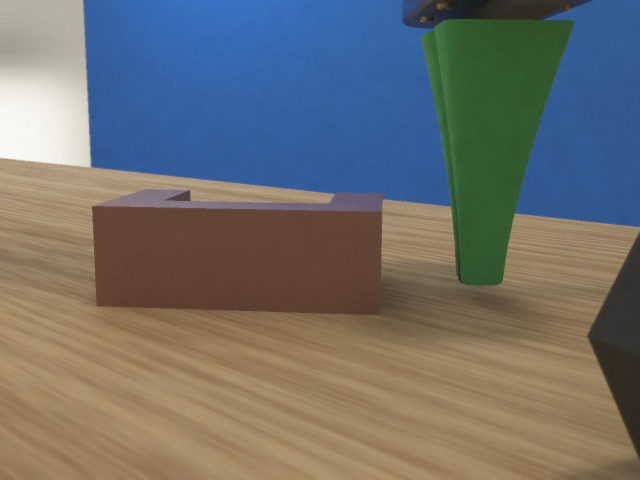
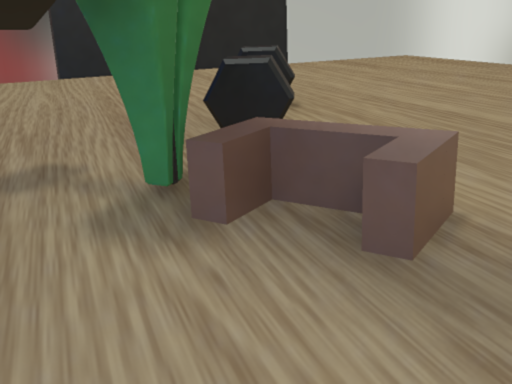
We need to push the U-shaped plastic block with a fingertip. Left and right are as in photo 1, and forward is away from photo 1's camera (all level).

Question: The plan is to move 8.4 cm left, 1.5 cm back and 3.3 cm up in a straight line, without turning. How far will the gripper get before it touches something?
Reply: About 3.0 cm
